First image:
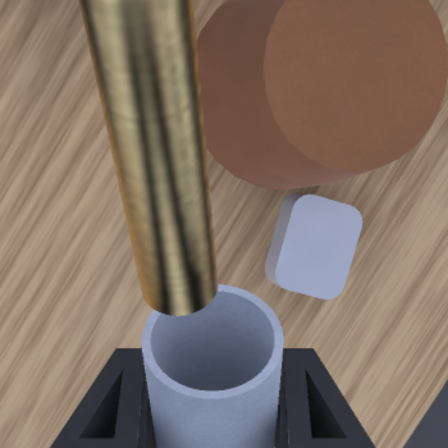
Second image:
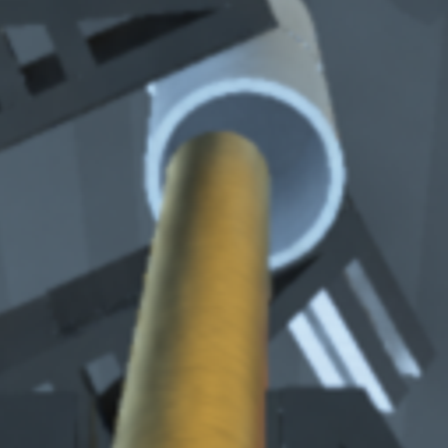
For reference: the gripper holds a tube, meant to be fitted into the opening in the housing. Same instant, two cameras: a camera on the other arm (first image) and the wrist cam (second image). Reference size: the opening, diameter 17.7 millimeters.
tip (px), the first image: (179, 284)
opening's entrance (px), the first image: (212, 338)
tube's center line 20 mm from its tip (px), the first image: (161, 166)
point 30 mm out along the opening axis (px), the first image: (207, 180)
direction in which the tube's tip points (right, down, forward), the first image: [0.05, 0.54, 0.84]
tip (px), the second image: (218, 182)
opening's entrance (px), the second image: (244, 177)
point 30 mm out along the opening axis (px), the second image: (250, 263)
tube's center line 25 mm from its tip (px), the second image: (211, 247)
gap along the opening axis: 13.6 mm
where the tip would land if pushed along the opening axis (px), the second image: (217, 147)
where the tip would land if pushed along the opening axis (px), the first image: (184, 346)

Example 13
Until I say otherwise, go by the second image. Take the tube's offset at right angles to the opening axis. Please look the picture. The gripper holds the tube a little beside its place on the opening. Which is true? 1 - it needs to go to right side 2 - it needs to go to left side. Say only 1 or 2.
1

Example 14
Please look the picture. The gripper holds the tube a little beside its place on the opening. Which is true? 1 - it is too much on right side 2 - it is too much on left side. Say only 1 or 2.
2

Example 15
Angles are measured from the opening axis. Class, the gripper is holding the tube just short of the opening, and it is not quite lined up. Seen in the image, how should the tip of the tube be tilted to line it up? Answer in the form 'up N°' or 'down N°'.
up 2°

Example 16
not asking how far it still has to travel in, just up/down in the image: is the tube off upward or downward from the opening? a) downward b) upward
b

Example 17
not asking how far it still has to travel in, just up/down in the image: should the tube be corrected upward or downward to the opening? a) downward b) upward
a
